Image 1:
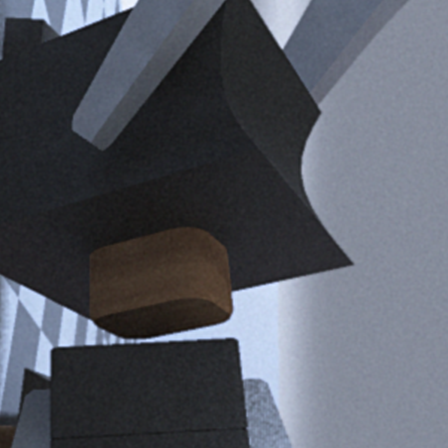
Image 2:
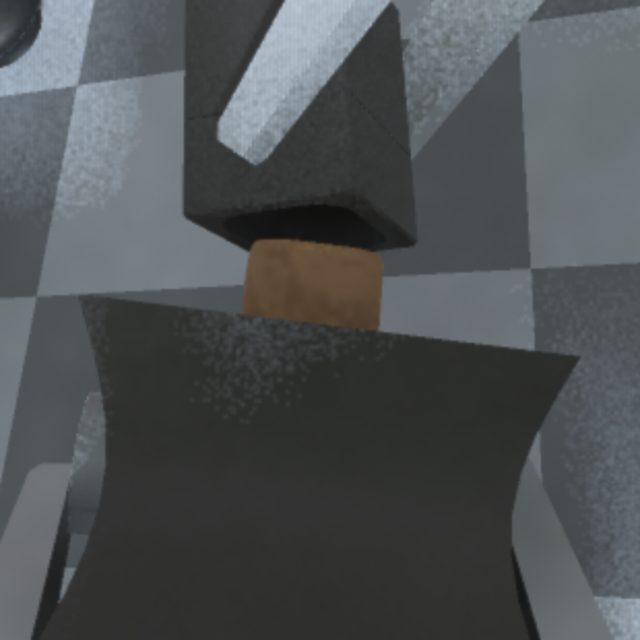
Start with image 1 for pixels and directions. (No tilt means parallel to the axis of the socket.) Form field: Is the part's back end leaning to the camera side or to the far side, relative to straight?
The back end leans 8.3° to the far side.

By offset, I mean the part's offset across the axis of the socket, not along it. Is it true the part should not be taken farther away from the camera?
No

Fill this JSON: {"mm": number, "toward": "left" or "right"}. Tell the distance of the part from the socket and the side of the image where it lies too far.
{"mm": 3.3, "toward": "right"}

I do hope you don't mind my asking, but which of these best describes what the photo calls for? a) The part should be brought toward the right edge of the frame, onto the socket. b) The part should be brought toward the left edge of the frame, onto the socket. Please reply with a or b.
b

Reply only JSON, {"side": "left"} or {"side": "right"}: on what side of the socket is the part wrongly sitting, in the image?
{"side": "right"}
